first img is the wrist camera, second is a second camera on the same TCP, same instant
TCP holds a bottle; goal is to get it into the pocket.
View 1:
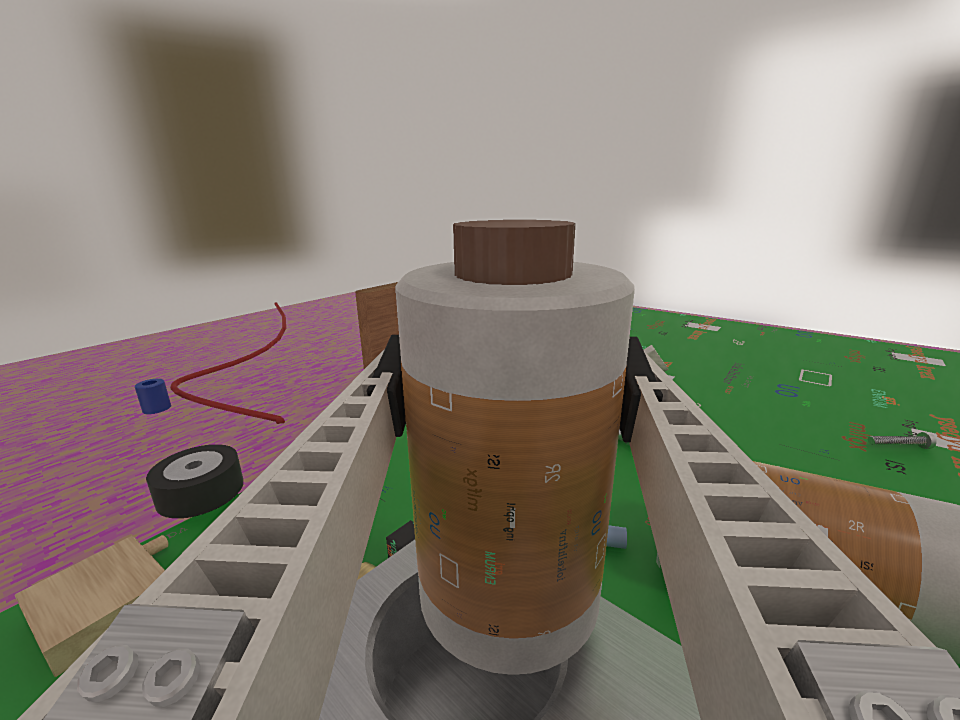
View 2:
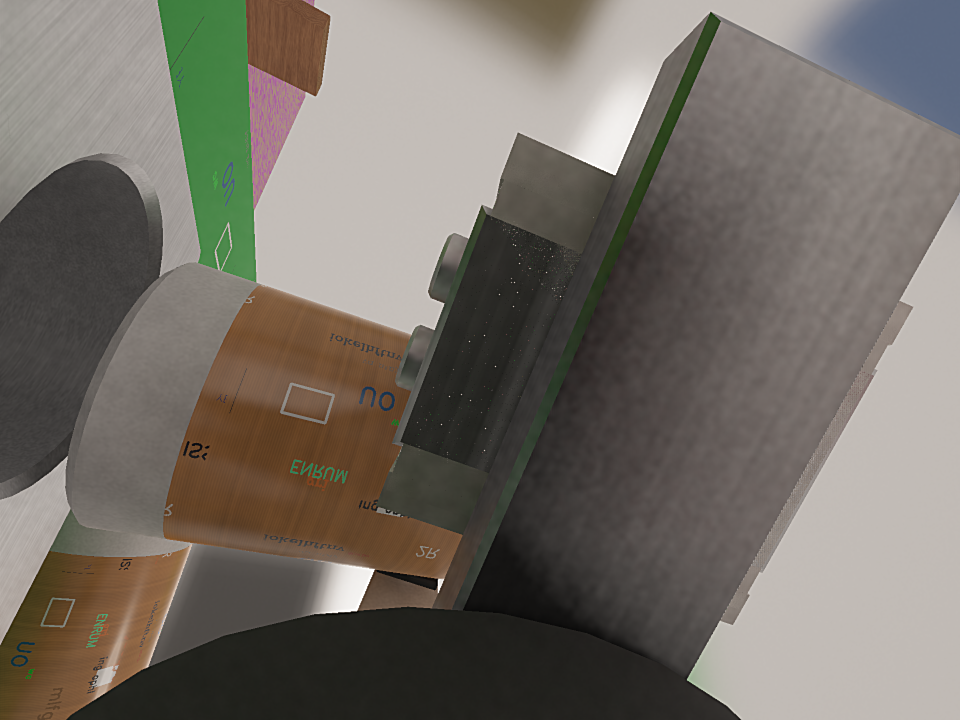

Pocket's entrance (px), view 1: (467, 635)
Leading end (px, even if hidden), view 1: (508, 590)
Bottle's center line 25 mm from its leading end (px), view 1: (509, 529)
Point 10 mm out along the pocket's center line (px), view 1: (466, 611)
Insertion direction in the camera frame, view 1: [0.01, 0.94, 0.35]
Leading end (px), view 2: (145, 385)
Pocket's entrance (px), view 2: (81, 325)
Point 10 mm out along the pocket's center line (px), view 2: (143, 342)
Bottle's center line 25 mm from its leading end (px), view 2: (266, 415)
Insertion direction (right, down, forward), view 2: [-0.89, -0.30, -0.33]
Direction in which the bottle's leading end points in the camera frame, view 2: [-0.89, -0.30, -0.33]
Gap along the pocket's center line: 9 mm
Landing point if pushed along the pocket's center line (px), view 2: (94, 373)
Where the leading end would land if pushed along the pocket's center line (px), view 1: (508, 610)

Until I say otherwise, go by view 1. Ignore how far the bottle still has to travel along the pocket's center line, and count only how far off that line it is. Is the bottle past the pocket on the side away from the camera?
Yes

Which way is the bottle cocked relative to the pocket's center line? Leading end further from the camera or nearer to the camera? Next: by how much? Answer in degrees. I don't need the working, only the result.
0.1 deg further

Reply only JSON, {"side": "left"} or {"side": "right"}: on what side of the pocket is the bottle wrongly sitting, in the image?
{"side": "right"}

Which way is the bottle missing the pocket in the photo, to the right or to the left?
It's missing it to the right.
